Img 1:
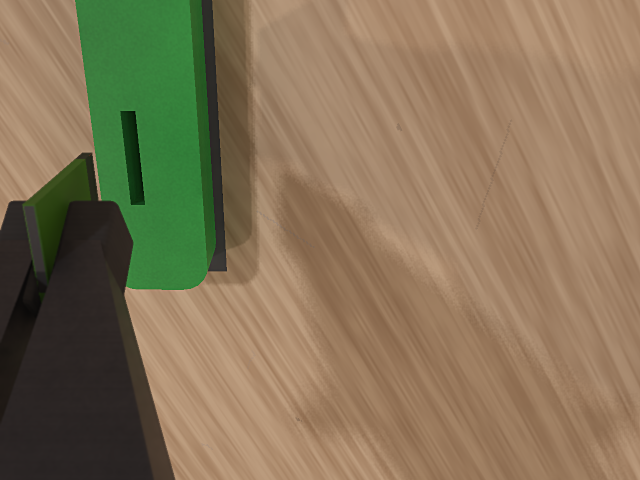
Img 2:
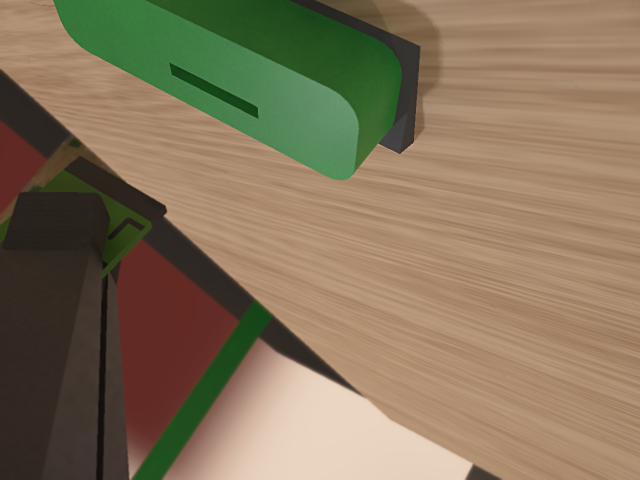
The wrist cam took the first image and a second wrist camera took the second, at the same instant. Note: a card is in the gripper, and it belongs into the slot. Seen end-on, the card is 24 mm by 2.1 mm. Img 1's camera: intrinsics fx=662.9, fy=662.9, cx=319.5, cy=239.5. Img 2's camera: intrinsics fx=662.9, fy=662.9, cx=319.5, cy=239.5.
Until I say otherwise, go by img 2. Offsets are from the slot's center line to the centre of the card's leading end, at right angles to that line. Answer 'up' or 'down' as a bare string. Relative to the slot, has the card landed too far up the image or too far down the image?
down
